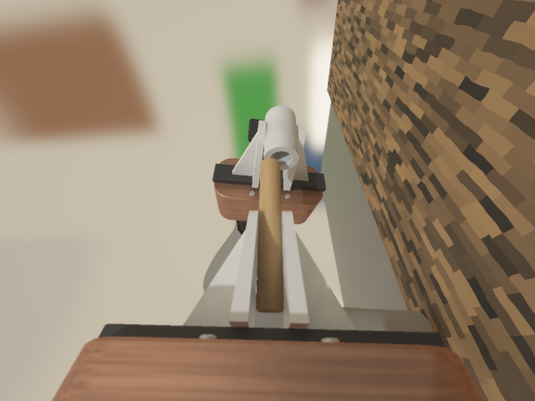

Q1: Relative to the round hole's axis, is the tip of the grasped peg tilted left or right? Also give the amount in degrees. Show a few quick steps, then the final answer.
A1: Tip at (270, 163)
50 mm back along its center line: (270, 234)
If it were straight, that would be at (269, 234)
The difference has a component of 1.0 px right
At about 1.82 px/mm, that's 1.0 / 1.82 = 0.5 mm
Its rear end leans asin(0.5 / 50) = 1° that way, so its tip points left
Answer: Left, 1°
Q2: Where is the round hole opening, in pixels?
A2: (281, 159)
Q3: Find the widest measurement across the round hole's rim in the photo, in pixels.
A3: 20 px
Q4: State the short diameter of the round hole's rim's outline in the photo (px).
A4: 13 px
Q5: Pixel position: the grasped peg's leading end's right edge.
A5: (278, 163)
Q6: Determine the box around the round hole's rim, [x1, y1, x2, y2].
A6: [271, 152, 290, 165]
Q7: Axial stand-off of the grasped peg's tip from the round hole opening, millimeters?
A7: 3.5 mm
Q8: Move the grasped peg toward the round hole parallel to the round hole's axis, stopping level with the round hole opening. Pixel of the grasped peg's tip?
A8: (270, 159)
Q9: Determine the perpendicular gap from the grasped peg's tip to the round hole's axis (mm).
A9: 7.4 mm
